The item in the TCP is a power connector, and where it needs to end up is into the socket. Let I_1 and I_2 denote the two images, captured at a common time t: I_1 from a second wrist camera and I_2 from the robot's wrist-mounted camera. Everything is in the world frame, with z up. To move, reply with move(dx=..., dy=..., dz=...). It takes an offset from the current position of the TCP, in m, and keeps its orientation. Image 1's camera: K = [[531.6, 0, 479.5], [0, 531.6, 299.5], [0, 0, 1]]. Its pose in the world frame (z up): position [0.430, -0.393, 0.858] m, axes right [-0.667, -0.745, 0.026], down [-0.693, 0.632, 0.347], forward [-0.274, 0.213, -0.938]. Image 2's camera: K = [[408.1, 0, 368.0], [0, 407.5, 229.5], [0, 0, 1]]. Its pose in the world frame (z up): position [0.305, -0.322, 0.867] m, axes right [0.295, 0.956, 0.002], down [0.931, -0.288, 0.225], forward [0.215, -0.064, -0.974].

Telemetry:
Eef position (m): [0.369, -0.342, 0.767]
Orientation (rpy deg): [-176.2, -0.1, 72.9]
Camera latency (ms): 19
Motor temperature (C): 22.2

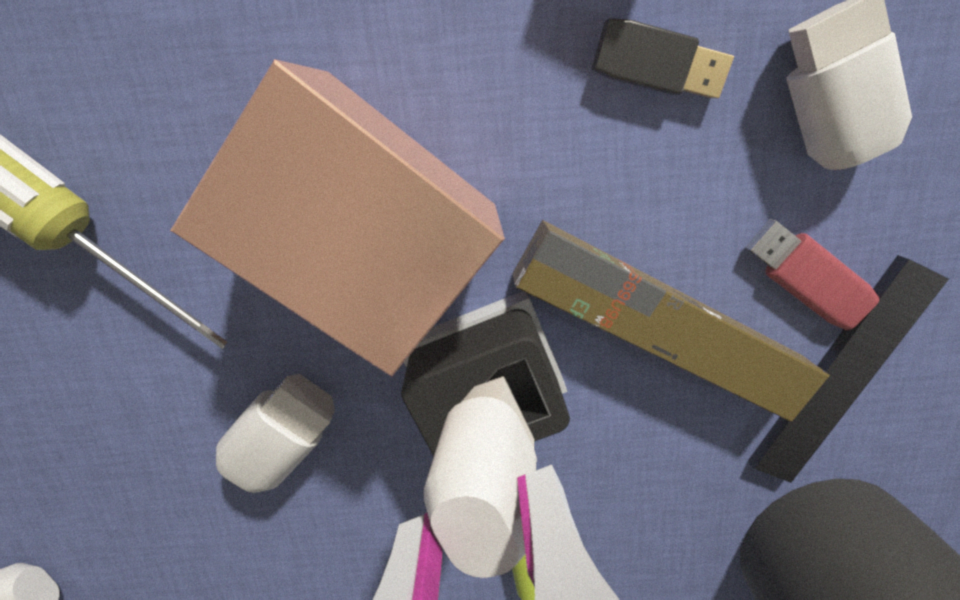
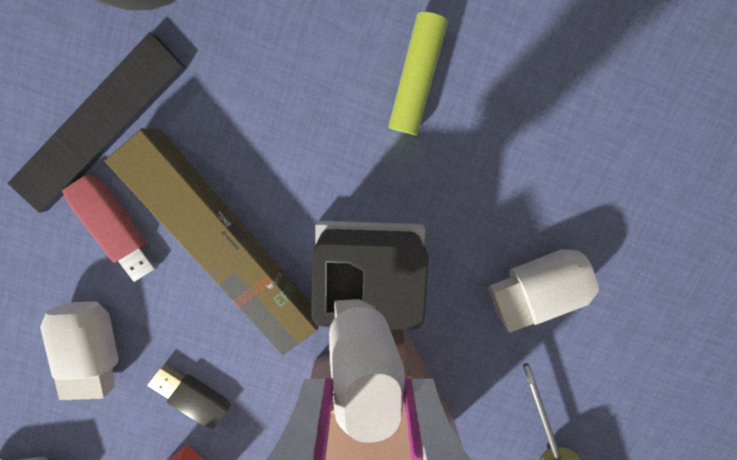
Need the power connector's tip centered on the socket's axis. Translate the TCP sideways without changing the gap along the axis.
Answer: move(dx=-0.008, dy=-0.002, dz=0.000)

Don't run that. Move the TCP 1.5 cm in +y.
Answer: move(dx=0.000, dy=0.015, dz=0.000)
